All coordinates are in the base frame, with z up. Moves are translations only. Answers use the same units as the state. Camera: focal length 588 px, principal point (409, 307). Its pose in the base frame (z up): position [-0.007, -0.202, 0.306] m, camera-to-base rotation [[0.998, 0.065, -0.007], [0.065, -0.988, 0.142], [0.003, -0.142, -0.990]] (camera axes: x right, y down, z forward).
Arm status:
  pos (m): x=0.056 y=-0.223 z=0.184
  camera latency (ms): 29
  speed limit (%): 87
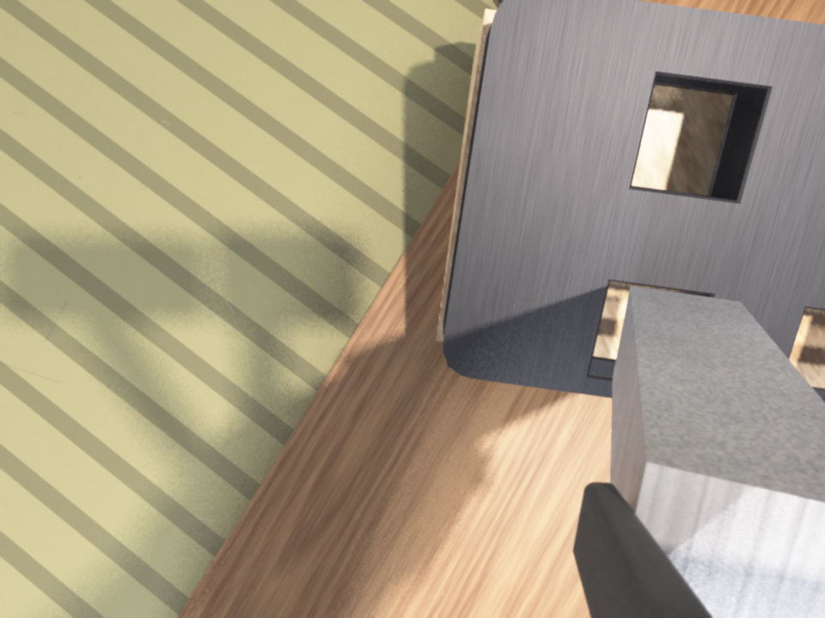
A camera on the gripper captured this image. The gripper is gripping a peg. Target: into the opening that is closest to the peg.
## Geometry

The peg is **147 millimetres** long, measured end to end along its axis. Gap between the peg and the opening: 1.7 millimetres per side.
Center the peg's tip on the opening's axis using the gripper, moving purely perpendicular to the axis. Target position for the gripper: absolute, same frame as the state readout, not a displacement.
x=0.054 y=-0.227 z=0.182
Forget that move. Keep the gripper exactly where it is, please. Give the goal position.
x=0.056 y=-0.223 z=0.184
